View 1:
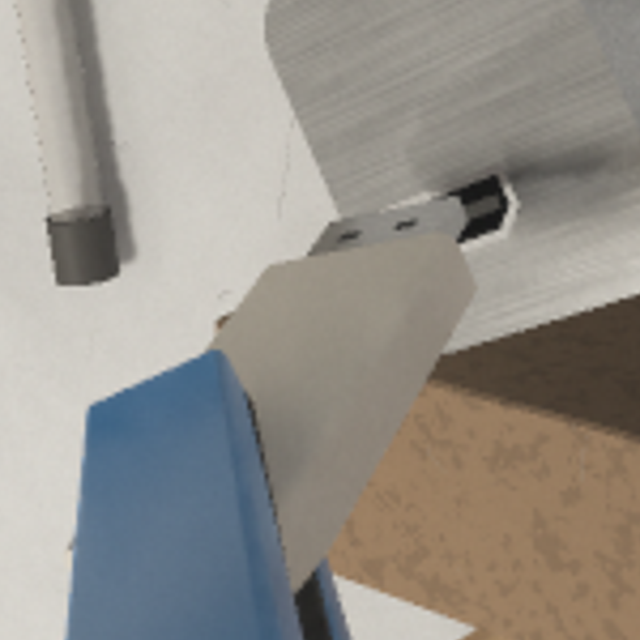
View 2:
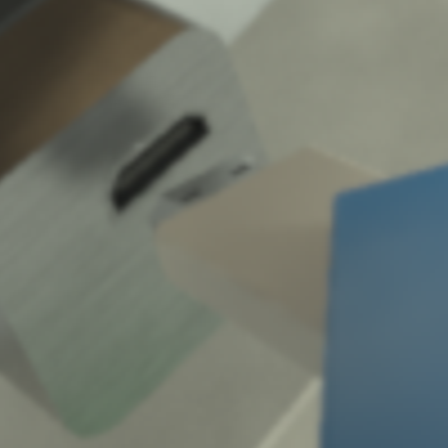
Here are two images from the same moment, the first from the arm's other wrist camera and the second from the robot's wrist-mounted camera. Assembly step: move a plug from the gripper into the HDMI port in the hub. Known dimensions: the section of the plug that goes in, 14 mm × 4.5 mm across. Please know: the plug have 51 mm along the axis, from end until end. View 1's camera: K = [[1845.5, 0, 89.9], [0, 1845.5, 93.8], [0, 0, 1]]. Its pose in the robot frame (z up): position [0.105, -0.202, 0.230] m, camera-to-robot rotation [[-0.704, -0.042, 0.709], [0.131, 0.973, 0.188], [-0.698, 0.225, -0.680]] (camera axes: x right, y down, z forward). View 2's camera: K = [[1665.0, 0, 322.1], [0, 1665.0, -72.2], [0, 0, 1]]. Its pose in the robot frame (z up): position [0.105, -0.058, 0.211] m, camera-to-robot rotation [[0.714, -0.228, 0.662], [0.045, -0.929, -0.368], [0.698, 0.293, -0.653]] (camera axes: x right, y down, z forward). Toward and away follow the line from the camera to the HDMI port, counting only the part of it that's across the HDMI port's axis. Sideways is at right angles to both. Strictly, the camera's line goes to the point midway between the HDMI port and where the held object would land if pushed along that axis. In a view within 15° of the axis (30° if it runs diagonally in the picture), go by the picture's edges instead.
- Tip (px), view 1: (402, 227)
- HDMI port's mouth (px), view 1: (451, 219)
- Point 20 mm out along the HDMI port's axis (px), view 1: (326, 279)
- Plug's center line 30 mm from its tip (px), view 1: (280, 412)
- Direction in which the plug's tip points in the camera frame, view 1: [0.47, -0.46, 0.75]
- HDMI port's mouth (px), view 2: (158, 158)
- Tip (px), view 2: (204, 192)
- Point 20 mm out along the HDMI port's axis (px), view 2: (280, 232)
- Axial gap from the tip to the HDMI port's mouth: 7.3 mm
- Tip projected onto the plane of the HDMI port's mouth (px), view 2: (161, 166)
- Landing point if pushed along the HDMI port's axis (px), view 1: (445, 207)
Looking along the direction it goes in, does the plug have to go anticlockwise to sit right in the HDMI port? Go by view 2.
Yes
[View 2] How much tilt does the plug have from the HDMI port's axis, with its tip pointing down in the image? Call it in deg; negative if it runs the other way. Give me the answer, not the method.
+2
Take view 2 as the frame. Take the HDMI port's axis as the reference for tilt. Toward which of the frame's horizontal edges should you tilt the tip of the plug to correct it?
Toward the top edge
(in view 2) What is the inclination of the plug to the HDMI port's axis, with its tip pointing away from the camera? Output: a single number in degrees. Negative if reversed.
+19
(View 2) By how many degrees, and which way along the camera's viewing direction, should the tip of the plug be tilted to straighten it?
19° toward the camera
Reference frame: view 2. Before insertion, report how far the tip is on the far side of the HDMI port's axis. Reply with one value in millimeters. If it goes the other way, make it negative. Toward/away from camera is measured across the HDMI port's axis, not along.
+1.2
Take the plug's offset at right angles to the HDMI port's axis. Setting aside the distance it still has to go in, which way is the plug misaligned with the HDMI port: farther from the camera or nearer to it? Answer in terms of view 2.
Farther
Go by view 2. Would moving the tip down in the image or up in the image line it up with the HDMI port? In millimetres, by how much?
Up, 0.6 mm
